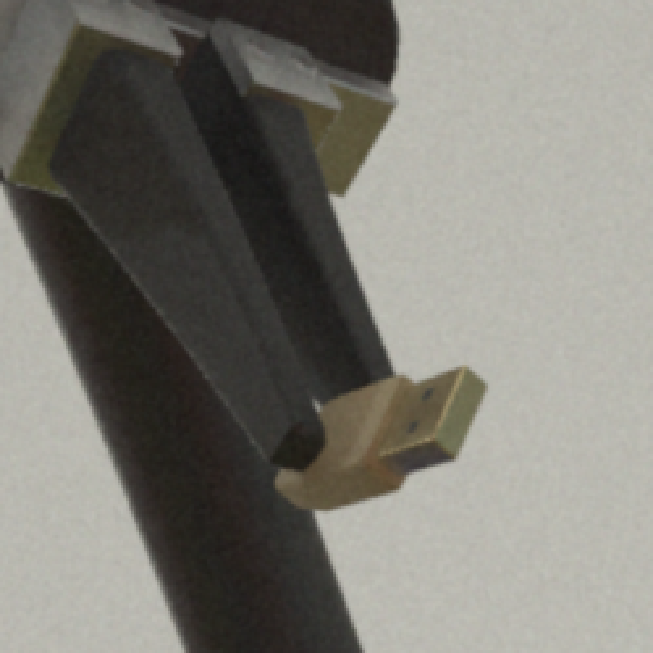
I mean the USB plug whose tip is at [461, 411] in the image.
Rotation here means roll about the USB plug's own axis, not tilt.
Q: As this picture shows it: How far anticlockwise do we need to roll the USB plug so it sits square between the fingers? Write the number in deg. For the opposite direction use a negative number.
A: 30

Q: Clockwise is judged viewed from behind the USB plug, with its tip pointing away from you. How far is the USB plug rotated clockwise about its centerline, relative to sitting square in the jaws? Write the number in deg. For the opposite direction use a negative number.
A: -30
